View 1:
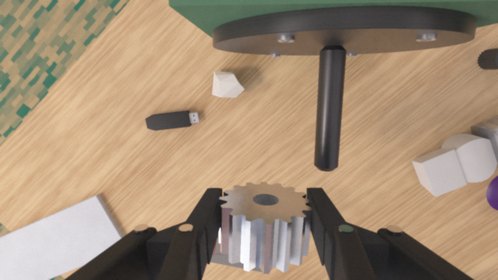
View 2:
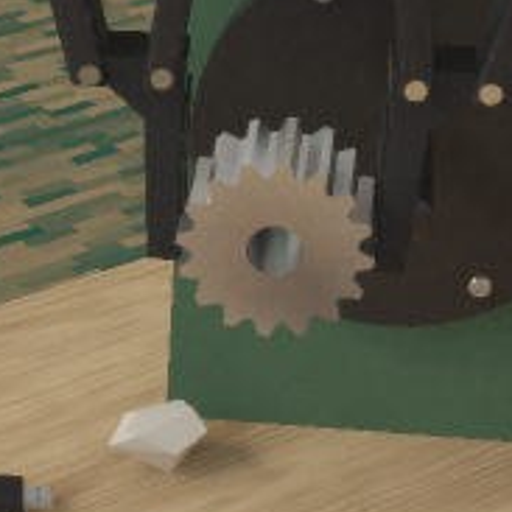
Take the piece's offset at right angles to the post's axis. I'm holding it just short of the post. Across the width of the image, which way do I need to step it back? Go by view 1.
To the right.
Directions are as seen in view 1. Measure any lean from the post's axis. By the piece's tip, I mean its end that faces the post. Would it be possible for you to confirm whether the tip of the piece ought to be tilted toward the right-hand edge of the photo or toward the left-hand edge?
It ought to be tilted toward the left-hand edge.
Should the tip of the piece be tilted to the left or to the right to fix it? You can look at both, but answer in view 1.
The tip should be tilted to the left.
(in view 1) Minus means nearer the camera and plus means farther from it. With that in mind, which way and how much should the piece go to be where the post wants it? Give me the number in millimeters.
+12.1 mm
